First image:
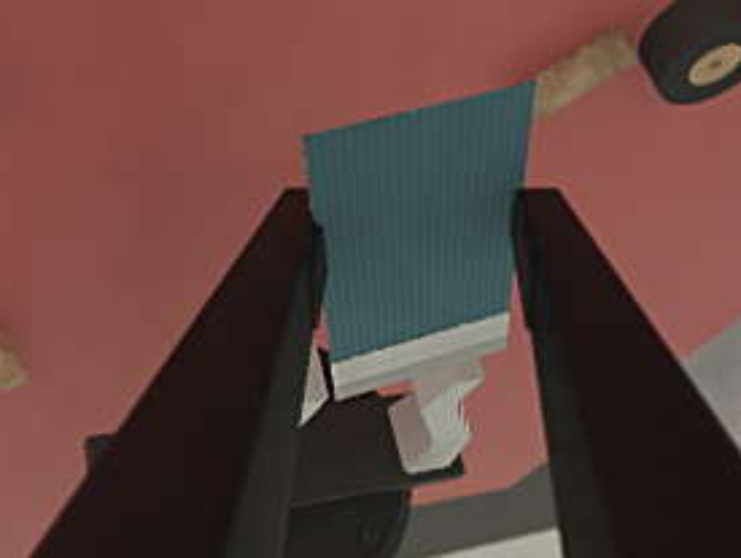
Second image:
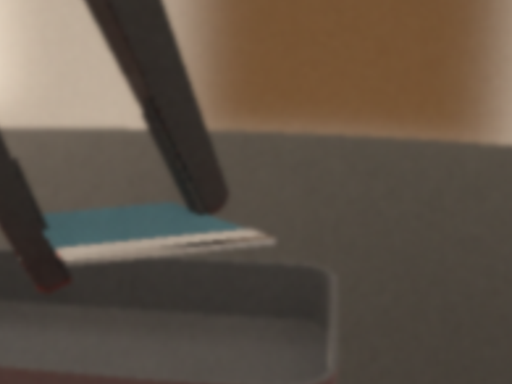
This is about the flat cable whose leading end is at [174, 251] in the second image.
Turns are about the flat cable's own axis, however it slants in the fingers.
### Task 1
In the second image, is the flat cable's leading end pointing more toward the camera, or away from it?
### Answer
Toward
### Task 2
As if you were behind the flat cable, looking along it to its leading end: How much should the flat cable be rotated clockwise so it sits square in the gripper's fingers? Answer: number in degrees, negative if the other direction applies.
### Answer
20
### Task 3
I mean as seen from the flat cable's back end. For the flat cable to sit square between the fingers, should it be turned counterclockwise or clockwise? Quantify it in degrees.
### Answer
20° clockwise
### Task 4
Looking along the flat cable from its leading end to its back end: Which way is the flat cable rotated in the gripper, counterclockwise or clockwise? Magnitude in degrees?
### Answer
20° clockwise
